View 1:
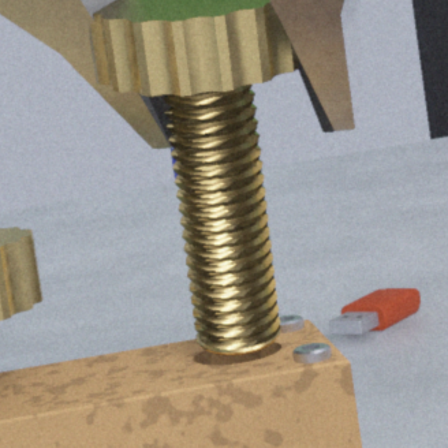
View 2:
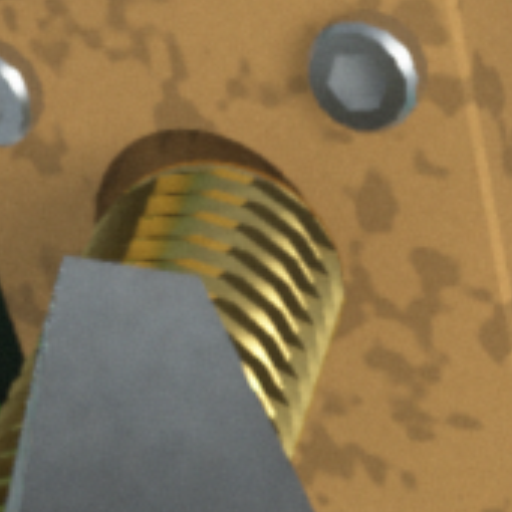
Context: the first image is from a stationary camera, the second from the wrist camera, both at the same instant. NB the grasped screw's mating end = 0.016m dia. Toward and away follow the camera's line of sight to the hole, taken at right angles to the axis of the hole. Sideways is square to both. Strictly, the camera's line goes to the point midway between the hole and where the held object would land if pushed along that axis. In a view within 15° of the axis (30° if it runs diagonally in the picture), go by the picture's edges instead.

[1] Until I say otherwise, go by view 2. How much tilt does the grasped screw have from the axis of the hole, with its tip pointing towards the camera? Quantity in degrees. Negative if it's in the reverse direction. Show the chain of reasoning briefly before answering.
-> Tip at [219, 273]
10 mm back along its center line: [181, 362]
If it were straight, that would be at [141, 362]
The difference has a component of 23.5 px nearer to the camera
At about 12.47 px/mm, that's 23.5 / 12.47 = 1.9 mm
Its rear end leans asin(1.9 / 10) = 11° that way, so its tip points further from the camera
So: -11
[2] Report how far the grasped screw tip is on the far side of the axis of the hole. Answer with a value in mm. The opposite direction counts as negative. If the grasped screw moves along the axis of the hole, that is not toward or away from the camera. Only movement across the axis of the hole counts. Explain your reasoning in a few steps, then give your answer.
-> View 2: tip at [219, 273], hole at [210, 249]
View 1: tip at [238, 336], hole at [237, 352]
Let g be the gap along the axis, d the offset away from view 2's camera, and s the offset to the right in view 2
s ≈ 1.4 mm
In view 2 it looks 0.7 mm out along the axis: 0.67 g + 0.75 d - 0.01 s = 0.7
In view 1 it looks 2.9 mm out along the axis: 0.97 g + 0.16 d - 0.17 s = 2.9
Solving: g = 3.6 mm, d = -2.3 mm
So: -2.3
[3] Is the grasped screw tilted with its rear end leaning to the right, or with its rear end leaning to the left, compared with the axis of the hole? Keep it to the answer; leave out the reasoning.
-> Right
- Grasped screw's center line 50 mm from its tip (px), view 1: [206, 75]
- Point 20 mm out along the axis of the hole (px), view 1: [222, 245]
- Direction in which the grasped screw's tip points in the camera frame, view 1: [0.11, 0.94, 0.32]
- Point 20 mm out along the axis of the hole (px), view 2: [50, 428]
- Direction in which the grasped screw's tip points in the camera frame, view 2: [0.28, -0.64, 0.72]
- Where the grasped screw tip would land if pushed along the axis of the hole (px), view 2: [245, 244]
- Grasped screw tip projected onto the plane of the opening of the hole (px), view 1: [241, 355]
